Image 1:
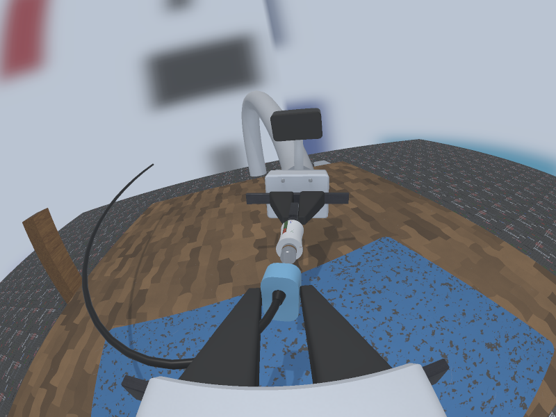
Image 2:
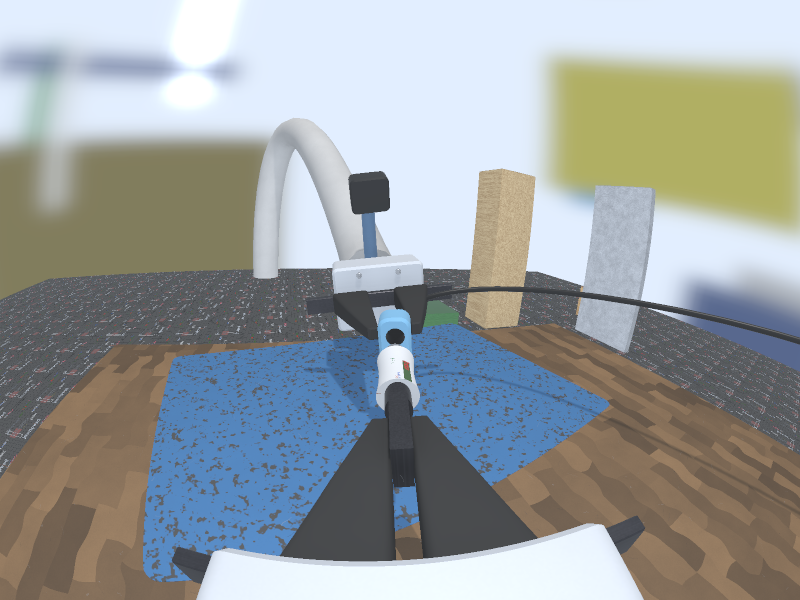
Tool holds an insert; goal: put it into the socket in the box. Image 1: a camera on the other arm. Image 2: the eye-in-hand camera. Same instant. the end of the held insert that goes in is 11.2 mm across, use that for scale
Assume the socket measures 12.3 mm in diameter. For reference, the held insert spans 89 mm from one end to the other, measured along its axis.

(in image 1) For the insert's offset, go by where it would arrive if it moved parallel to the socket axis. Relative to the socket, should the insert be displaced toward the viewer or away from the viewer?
Away from the viewer
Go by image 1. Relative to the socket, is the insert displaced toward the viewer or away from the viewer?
Toward the viewer
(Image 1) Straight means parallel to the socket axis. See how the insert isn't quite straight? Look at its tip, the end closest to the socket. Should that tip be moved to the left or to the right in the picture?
Left
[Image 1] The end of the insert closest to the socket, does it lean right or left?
It leans right.
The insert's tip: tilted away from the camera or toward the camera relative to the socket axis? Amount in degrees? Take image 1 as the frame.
away, 0.5°
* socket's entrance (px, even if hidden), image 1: (283, 278)
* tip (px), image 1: (287, 258)
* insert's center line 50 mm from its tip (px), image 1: (292, 227)
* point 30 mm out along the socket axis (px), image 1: (290, 253)
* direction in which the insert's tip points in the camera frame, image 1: [-0.12, 0.35, -0.93]
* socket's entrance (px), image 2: (395, 337)
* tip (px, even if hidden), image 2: (394, 351)
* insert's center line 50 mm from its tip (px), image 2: (398, 403)
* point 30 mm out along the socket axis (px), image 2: (394, 361)
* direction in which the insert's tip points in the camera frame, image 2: [-0.04, -0.31, 0.95]
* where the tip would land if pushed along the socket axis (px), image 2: (395, 335)
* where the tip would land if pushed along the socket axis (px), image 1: (282, 276)
